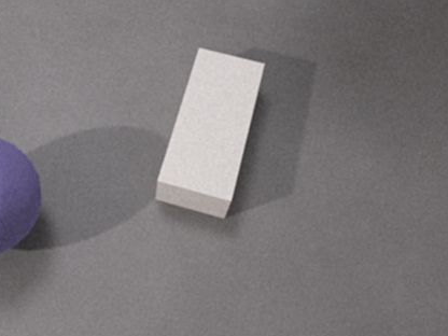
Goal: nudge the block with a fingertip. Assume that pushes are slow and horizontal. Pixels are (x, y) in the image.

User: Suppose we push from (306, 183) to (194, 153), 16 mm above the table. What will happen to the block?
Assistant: It slides, and turns clockwise by about 30° (seen from above).
